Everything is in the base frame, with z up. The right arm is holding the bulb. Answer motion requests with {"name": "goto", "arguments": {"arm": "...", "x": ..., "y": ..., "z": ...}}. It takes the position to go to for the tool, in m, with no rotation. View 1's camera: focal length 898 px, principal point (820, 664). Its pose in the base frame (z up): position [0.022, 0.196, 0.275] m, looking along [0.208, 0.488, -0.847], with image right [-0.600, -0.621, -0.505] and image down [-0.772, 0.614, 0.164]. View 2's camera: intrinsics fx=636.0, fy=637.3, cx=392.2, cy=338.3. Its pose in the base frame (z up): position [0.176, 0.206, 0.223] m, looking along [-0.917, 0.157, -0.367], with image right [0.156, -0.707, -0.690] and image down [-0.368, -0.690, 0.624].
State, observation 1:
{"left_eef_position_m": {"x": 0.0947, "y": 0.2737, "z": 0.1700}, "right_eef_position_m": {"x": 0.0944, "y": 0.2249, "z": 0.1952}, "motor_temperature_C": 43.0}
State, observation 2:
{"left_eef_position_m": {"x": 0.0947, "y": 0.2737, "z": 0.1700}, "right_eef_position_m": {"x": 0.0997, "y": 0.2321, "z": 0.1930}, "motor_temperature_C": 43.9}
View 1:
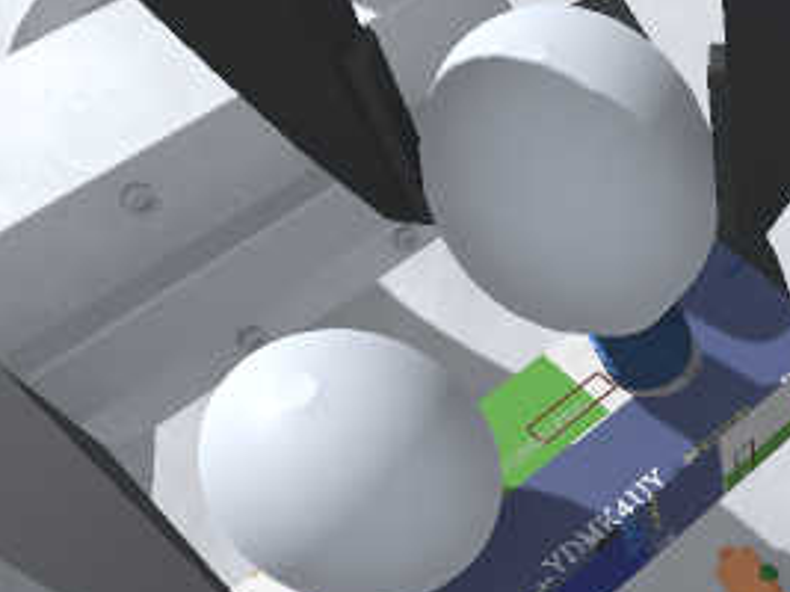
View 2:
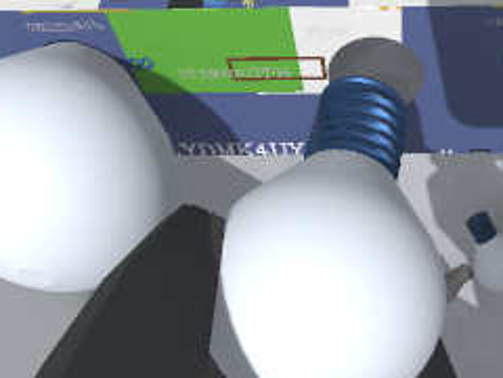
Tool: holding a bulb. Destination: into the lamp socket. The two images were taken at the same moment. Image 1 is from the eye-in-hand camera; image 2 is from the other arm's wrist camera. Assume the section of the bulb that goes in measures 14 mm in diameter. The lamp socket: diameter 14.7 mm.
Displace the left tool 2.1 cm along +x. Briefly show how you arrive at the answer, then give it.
Now at {"x": 0.0947, "y": 0.2737, "z": 0.1700}
Move by {"x": 0.0210, "y": 0.0000, "z": 0.0000}
x: 0.0947 + 0.0210 = 0.1157
y: 0.2737 + 0.0000 = 0.2737
z: 0.1700 + 0.0000 = 0.1700
=> {"name": "goto", "arguments": {"arm": "left", "x": 0.1157, "y": 0.2737, "z": 0.1700}}

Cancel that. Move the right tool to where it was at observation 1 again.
{"name": "goto", "arguments": {"arm": "right", "x": 0.0944, "y": 0.2249, "z": 0.1952}}

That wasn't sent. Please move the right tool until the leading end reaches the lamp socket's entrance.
{"name": "goto", "arguments": {"arm": "right", "x": 0.1016, "y": 0.2343, "z": 0.1886}}
